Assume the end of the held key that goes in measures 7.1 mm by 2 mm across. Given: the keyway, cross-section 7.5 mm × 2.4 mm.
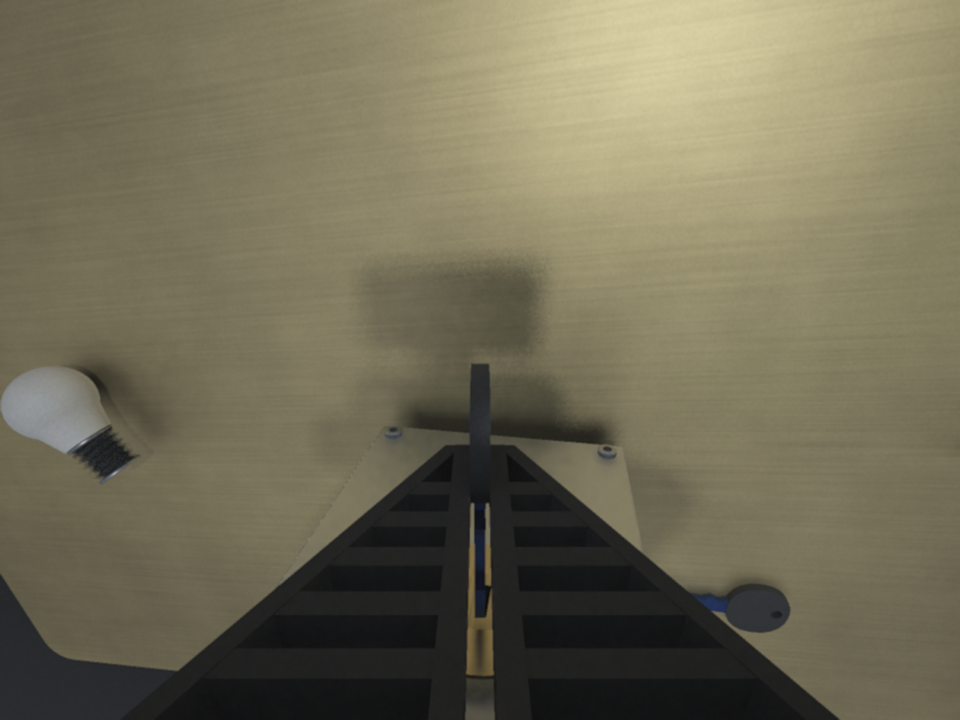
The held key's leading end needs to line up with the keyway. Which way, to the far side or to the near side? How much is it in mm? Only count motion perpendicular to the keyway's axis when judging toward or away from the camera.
5.0 mm to the far side
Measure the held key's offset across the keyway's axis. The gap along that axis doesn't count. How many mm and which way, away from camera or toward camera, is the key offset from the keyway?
5.0 mm toward the camera.
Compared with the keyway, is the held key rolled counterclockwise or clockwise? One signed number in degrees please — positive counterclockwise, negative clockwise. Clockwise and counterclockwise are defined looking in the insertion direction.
9
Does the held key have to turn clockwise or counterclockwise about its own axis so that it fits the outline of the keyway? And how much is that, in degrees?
9° clockwise
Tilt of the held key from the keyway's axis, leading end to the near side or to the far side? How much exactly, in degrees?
5° to the near side
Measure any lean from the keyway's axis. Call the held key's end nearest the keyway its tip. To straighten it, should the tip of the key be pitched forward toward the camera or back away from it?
The tip should be pitched back away from the camera.
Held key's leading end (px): [479, 613]
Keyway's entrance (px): [483, 600]
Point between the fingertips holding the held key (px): [480, 457]
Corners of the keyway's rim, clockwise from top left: [480, 584], [491, 585], [486, 617], [474, 615]
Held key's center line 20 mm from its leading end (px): [479, 525]
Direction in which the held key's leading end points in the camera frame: [0.00, 0.95, 0.32]
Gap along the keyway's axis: 2.5 mm
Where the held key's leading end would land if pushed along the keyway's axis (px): [479, 622]
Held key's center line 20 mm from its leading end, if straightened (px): [479, 532]
